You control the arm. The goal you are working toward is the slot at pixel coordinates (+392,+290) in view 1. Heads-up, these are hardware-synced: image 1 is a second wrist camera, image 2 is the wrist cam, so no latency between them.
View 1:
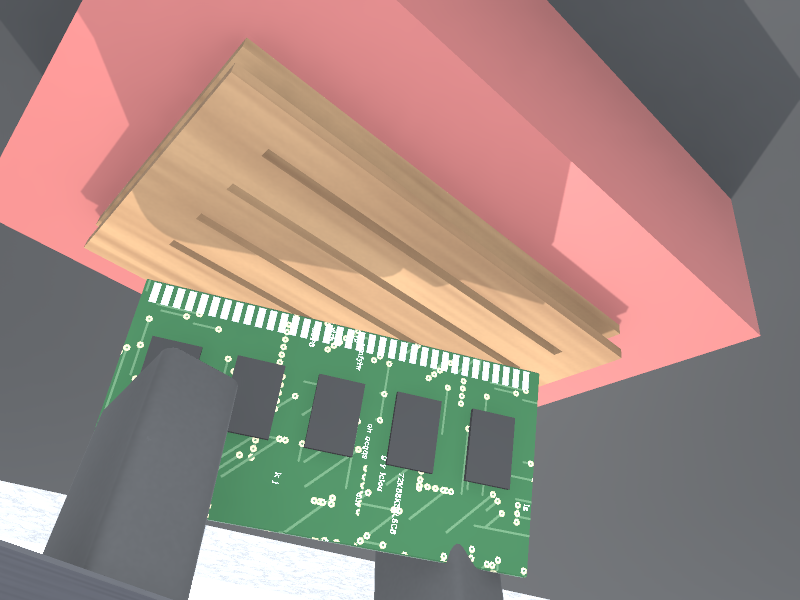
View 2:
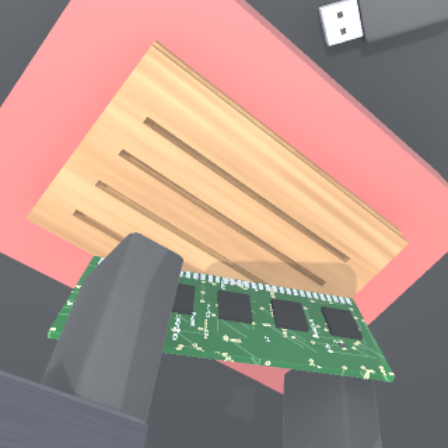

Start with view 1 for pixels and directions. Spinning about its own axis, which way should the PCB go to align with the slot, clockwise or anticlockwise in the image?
It should go clockwise.
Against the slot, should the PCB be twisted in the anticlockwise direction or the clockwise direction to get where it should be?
clockwise
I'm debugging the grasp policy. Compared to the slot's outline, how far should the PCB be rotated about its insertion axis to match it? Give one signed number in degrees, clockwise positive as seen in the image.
25°
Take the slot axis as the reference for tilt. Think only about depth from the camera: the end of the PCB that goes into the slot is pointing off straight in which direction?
Toward the camera
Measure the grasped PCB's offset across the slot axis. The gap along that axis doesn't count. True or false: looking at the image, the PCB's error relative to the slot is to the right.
False
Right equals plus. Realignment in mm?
6.0 mm
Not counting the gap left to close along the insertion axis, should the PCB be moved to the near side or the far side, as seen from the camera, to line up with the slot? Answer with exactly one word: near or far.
far
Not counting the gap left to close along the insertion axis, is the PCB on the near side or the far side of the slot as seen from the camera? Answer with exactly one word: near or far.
near
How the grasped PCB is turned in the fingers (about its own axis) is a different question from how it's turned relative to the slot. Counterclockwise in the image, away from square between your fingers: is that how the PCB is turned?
Yes
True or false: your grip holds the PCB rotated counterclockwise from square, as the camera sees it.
True
